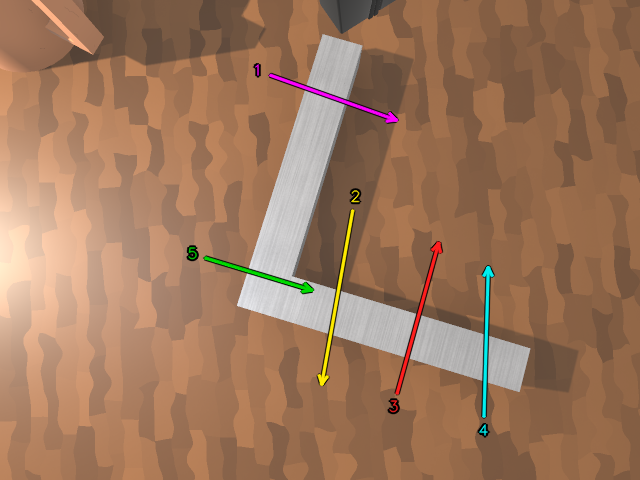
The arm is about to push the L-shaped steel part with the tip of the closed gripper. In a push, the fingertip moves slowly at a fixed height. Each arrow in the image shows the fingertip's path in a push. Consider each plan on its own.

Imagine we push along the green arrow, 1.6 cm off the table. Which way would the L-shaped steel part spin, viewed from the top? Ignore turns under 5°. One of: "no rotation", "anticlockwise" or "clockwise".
anticlockwise

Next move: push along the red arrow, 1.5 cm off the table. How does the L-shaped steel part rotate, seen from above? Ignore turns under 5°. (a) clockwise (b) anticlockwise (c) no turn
b

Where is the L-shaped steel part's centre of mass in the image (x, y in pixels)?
(345, 245)

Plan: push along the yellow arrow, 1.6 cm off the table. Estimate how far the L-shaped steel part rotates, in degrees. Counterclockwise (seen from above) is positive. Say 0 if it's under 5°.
0
